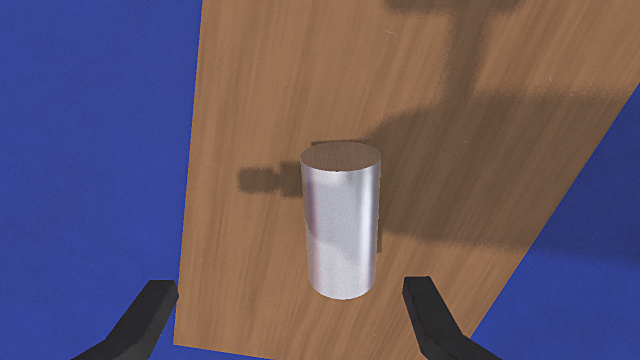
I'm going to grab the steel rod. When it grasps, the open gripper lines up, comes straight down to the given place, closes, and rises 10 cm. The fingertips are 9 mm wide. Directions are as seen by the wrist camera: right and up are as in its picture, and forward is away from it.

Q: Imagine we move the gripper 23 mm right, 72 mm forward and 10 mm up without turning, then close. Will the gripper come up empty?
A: No.
